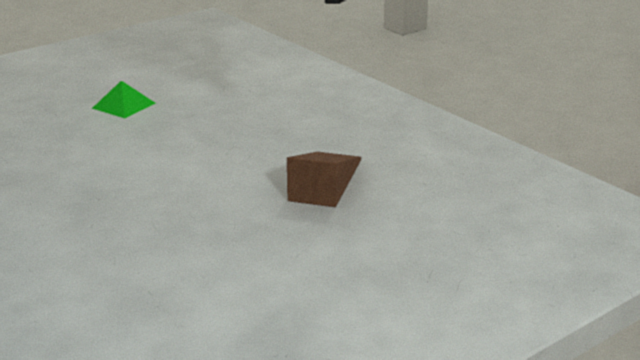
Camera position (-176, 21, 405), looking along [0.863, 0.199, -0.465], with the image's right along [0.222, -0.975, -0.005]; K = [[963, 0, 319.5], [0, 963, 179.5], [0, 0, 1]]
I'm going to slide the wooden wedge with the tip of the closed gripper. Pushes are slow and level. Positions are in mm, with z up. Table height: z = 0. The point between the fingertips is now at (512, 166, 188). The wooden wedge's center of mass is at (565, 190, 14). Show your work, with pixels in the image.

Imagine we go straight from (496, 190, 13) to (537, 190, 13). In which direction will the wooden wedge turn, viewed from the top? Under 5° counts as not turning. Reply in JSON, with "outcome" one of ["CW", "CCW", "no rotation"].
Center of mass: (321, 172)
Path: (303, 210) to (315, 187)
The line of the push goes through the center of mass.
That leaves almost no lever to turn it.
Answer: {"outcome": "no rotation"}
